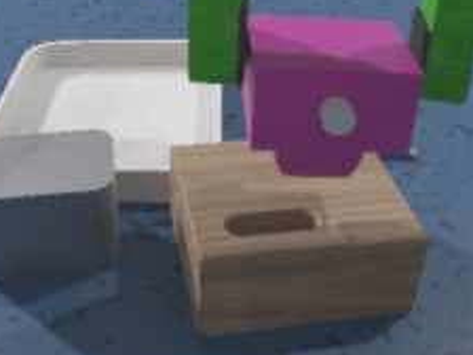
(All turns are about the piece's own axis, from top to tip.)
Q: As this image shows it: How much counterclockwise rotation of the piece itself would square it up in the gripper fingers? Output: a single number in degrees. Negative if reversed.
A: -6
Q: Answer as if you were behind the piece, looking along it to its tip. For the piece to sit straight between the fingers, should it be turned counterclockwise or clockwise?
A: Clockwise
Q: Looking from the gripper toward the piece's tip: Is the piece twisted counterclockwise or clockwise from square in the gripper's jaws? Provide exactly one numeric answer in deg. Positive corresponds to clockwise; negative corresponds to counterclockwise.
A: -6
